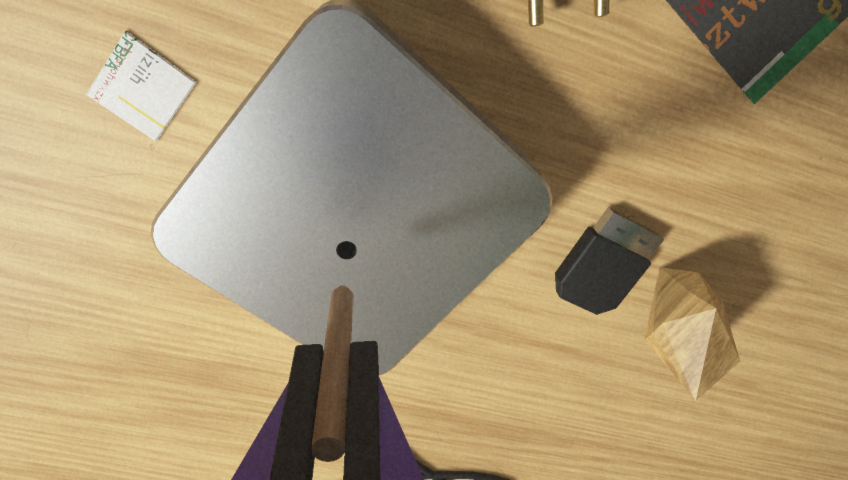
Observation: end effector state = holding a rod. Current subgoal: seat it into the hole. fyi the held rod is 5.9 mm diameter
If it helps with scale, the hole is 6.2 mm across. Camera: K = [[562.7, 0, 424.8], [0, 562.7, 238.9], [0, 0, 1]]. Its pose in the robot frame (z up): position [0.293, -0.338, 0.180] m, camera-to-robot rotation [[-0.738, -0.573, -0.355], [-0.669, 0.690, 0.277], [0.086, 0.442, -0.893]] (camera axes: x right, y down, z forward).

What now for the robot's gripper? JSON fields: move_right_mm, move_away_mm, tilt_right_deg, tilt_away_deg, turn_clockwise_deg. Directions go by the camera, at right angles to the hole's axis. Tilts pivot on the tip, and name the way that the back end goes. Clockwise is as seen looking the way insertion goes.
{"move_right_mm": 0.1, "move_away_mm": 0.0, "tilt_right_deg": 0, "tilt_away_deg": 0, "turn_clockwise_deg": 0}
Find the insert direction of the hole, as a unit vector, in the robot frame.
[0.00, 0.00, -1.00]
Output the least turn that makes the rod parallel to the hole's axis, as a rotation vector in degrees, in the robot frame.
[0, 0, 0]
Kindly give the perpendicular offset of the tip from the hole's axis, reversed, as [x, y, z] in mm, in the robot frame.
[-0.1, -0.1, 0.0]
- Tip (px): (342, 289)
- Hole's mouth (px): (346, 250)
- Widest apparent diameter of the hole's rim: 21 px
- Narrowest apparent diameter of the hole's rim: 18 px
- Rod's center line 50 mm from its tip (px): (329, 430)
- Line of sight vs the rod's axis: 31 deg
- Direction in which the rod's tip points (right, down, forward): [-0.08, -0.44, 0.89]
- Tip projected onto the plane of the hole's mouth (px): (346, 250)
